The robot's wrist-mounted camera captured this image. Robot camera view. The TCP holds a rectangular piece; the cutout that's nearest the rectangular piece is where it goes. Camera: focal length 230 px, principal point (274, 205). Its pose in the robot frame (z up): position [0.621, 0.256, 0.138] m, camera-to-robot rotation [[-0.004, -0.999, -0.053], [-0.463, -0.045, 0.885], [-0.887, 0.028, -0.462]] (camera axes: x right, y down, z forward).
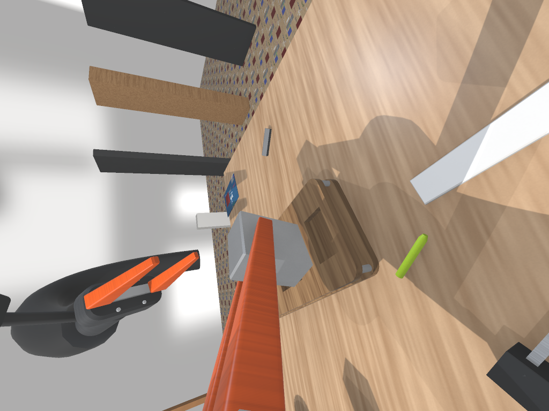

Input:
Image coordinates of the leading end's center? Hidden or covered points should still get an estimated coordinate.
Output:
(297, 254)

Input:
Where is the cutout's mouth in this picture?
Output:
(319, 235)

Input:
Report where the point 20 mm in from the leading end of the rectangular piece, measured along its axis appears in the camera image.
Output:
(273, 250)

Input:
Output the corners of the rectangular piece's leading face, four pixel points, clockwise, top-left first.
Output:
(298, 227), (313, 264), (296, 284), (285, 246)

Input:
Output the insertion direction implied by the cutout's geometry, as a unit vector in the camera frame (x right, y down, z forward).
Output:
[0.89, -0.03, 0.46]

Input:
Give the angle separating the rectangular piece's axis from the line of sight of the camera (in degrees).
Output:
58°

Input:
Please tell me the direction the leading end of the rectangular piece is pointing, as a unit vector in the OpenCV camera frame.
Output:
[0.88, 0.24, 0.41]

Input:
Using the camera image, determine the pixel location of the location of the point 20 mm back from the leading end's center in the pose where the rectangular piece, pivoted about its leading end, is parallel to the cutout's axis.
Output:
(273, 258)

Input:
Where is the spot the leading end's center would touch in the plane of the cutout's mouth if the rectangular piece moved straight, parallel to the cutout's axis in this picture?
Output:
(323, 250)

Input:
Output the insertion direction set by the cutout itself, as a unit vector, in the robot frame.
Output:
[0.00, 0.00, -1.00]

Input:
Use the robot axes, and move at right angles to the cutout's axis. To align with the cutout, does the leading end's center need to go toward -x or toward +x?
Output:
+x

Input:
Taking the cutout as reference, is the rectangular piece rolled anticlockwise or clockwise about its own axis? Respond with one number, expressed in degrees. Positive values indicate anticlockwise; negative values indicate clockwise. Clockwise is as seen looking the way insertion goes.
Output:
+17

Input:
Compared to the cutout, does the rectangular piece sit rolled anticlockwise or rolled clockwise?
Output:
anticlockwise

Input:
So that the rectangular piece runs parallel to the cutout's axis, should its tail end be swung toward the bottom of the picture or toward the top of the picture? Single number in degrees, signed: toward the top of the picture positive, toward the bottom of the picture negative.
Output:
-16

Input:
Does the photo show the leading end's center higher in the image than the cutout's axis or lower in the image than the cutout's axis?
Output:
lower

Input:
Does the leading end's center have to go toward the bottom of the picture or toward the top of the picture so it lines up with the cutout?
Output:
up

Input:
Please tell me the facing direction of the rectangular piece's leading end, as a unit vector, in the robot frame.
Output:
[-0.26, -0.05, -0.96]

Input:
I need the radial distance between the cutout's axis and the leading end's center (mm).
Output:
12.2 mm
